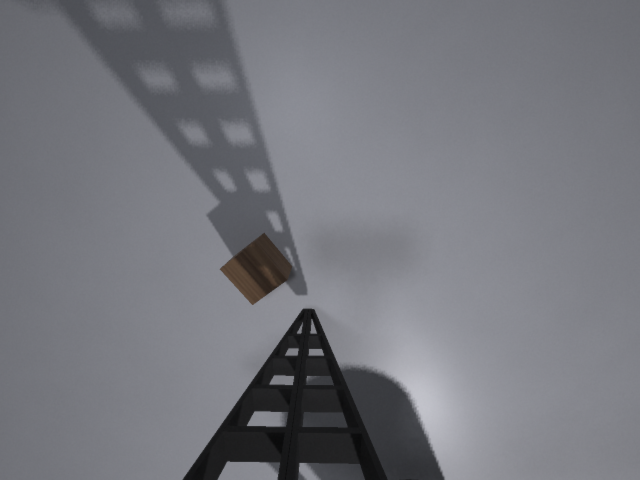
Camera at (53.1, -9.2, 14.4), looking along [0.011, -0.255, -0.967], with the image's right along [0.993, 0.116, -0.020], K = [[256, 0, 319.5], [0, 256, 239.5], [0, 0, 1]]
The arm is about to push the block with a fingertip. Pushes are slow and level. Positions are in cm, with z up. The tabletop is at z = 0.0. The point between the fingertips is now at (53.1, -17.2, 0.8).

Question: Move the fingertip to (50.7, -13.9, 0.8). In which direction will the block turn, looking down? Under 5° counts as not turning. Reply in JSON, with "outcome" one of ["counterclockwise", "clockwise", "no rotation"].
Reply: {"outcome": "counterclockwise"}

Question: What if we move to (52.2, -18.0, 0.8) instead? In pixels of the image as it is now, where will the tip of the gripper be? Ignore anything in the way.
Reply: (293, 322)

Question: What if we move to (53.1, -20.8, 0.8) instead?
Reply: (302, 363)

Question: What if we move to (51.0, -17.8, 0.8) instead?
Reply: (273, 316)
